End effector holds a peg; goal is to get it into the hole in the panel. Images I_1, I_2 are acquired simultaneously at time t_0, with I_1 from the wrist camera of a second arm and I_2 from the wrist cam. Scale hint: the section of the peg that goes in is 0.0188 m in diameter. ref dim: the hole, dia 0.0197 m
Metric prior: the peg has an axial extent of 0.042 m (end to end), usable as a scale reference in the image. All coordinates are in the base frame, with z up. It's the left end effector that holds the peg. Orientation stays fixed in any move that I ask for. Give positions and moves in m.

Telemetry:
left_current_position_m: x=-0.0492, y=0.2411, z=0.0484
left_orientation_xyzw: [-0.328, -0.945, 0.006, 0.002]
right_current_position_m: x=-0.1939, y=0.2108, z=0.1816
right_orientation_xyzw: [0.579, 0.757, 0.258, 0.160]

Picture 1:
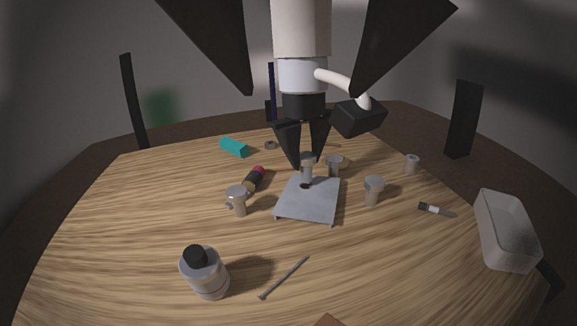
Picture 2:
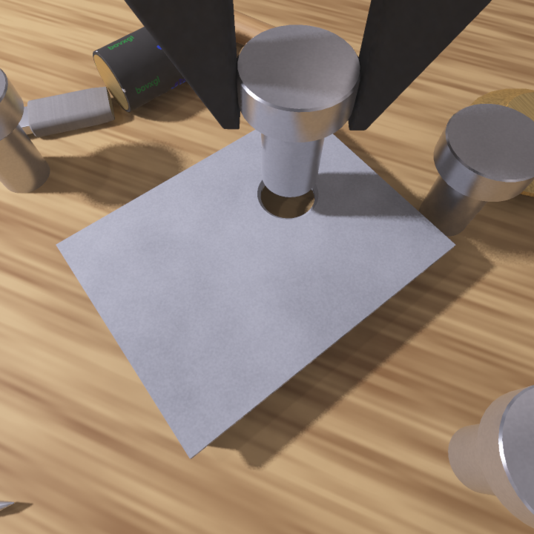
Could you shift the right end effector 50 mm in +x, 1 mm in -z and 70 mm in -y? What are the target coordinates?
x=-0.1439, y=0.1408, z=0.1806
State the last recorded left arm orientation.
[-0.328, -0.945, 0.006, 0.002]
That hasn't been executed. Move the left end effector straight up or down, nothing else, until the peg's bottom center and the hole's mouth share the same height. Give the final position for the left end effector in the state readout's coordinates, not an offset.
x=-0.0492, y=0.2411, z=0.0376
